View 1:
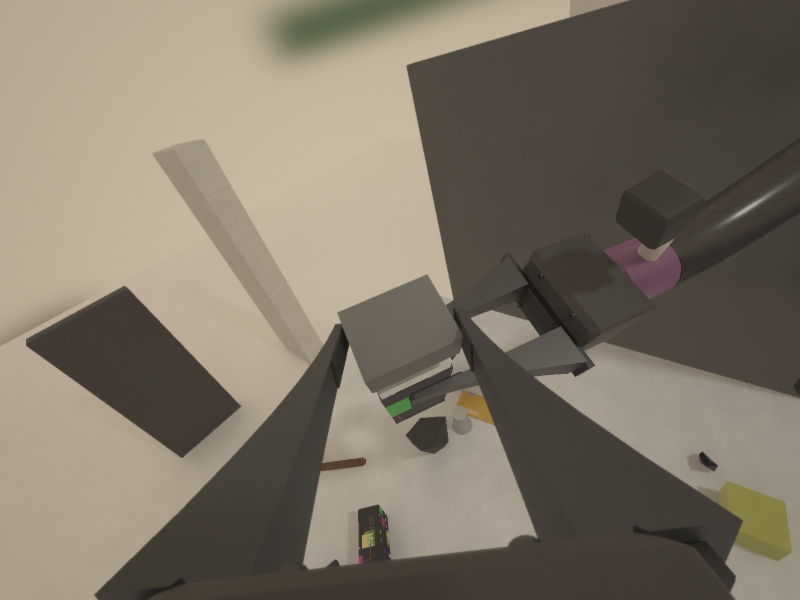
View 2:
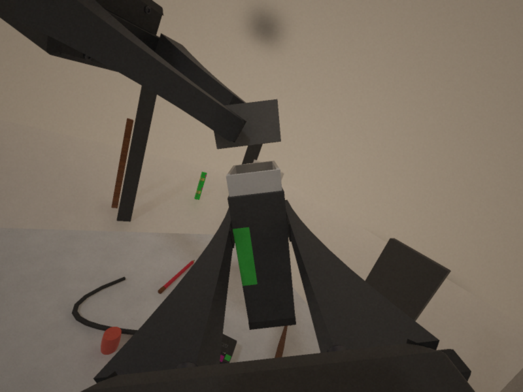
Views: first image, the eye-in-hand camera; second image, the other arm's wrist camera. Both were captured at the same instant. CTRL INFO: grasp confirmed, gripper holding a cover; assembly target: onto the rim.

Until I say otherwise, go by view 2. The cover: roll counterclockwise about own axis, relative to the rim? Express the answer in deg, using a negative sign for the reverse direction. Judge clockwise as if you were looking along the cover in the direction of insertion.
0

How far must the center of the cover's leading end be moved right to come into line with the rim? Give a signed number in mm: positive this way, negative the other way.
0.2

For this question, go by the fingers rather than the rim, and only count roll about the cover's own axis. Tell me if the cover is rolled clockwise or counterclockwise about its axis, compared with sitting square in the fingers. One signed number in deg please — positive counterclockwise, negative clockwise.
18

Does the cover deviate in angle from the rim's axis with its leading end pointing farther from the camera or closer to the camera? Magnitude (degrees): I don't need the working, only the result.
0 degrees

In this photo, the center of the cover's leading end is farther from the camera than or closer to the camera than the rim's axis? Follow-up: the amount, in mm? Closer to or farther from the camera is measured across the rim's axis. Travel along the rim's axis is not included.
0.0 mm

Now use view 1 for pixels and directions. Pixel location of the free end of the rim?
x=403, y=351

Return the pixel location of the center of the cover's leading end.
x=401, y=341

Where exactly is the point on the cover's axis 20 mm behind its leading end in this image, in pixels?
x=398, y=326

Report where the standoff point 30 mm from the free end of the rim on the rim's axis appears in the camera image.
x=399, y=331

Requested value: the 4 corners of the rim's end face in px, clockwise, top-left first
x=357, y=342, x=425, y=311, x=451, y=360, x=378, y=394

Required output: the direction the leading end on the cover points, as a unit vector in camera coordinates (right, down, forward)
[0.07, 0.46, 0.88]

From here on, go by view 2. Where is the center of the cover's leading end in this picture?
x=250, y=143

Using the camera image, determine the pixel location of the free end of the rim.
x=253, y=167

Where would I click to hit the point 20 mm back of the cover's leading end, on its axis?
x=246, y=112

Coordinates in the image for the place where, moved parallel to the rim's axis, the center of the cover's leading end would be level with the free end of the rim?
x=253, y=167

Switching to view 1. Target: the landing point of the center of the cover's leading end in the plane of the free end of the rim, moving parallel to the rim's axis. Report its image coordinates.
x=403, y=351

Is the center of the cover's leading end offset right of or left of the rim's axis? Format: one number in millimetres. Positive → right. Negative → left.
0.1
